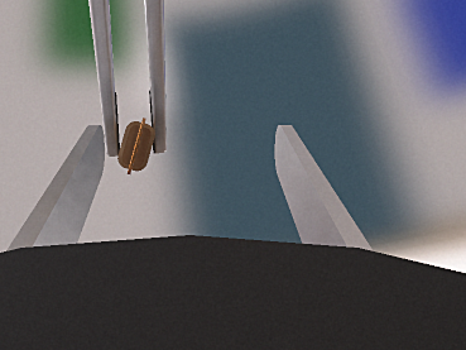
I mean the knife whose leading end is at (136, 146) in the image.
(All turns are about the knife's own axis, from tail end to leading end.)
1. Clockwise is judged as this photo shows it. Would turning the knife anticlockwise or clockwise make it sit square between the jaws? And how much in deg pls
anticlockwise, 19.4°

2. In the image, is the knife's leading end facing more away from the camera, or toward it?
toward

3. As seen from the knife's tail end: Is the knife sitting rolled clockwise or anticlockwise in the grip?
anticlockwise
